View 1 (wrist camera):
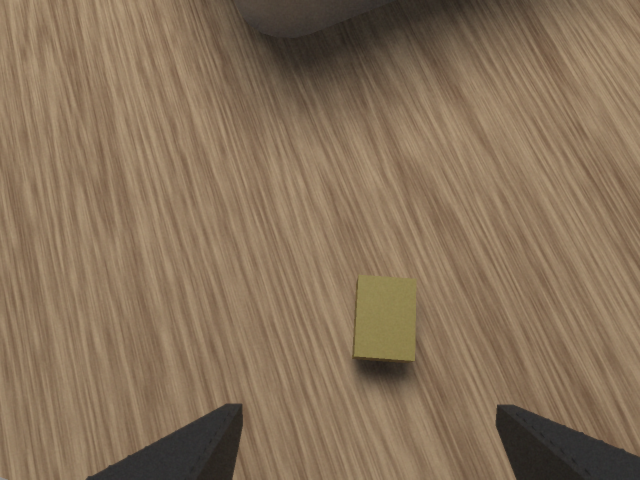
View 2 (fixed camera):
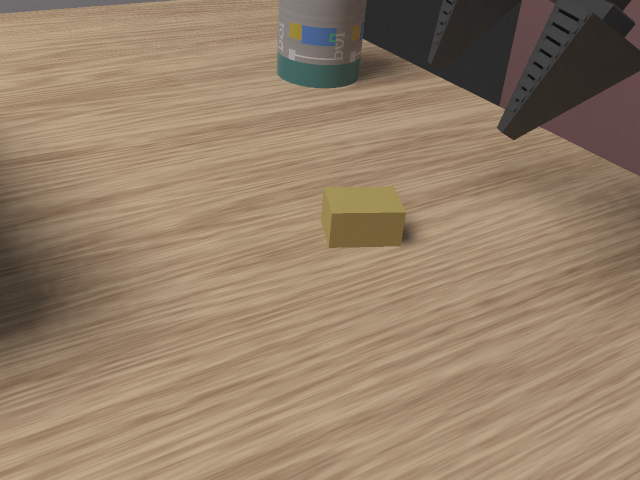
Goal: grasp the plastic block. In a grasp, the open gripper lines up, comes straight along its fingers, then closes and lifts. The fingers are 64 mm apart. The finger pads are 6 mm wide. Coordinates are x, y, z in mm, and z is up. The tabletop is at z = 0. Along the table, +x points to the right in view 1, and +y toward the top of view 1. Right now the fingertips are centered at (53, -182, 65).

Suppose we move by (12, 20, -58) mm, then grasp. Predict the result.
It's held firmly, and lifts cleanly.

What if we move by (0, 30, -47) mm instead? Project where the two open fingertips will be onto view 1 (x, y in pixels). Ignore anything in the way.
(269, 320) and (443, 320)
